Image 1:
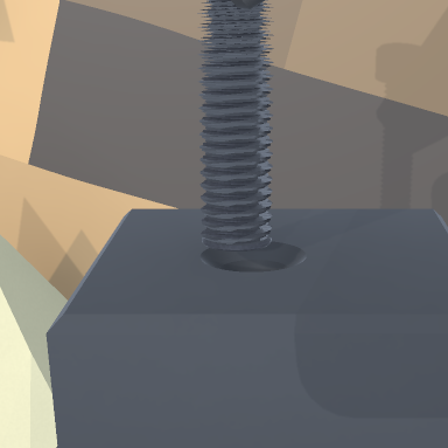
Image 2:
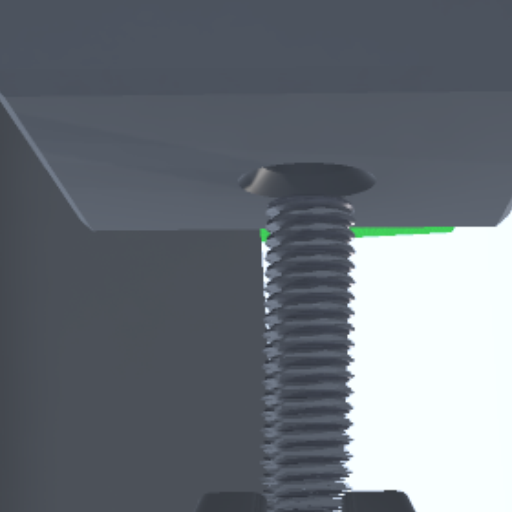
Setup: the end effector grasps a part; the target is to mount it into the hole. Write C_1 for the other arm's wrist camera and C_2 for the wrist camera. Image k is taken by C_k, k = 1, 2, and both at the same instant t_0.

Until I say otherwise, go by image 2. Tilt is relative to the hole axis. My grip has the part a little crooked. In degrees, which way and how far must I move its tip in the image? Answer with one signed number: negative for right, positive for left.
1.6°

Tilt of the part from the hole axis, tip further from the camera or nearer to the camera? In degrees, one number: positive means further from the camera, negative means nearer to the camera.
0.9

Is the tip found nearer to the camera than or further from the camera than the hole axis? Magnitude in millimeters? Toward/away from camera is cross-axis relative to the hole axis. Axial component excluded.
further, 1.8 mm

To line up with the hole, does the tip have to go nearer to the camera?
yes
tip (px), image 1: (236,243)
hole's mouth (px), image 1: (253,255)
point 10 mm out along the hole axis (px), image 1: (252,166)
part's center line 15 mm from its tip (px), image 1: (236,105)
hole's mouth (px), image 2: (306,182)
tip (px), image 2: (311,204)
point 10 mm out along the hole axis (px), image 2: (308,296)
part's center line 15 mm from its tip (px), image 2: (308,375)
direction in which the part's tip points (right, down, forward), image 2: [0.02, -0.98, 0.19]
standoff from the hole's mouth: 1.5 mm
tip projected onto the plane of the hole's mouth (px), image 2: (310,187)
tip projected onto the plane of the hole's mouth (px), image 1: (236,256)
